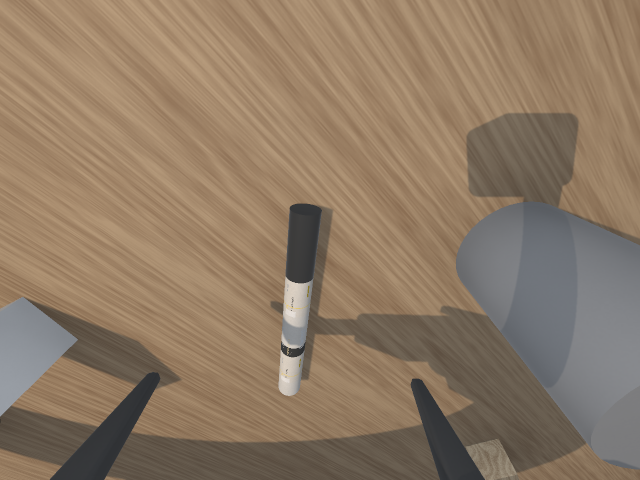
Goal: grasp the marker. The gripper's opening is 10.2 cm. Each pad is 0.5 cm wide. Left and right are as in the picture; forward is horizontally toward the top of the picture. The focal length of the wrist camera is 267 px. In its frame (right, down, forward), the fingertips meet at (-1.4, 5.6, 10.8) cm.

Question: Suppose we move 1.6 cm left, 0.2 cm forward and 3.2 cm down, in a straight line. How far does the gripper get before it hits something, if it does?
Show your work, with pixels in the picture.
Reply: Path of the gripper's tip: (286, 378) to (261, 318)
Height above the table: 6.4 cm to 3.2 cm
Nothing is in the way.
Answer: All the way
